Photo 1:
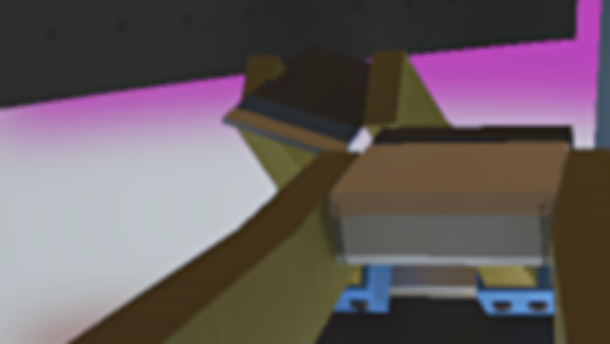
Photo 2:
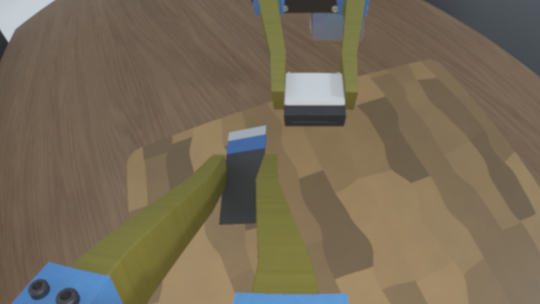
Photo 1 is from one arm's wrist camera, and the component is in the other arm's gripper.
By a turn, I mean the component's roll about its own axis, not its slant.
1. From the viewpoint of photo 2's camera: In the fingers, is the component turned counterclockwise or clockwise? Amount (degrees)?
19 deg counterclockwise
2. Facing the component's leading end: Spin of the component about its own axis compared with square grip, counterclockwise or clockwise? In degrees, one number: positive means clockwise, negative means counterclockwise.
19
